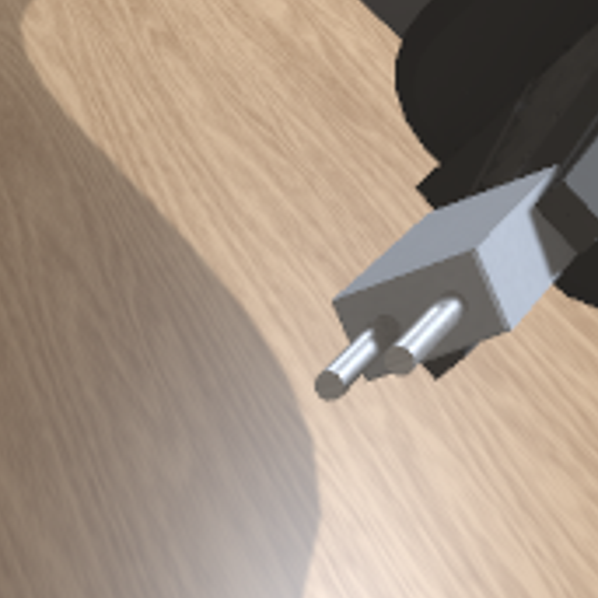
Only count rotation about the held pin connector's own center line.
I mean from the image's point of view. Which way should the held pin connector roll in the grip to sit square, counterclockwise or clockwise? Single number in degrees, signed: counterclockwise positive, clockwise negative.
20
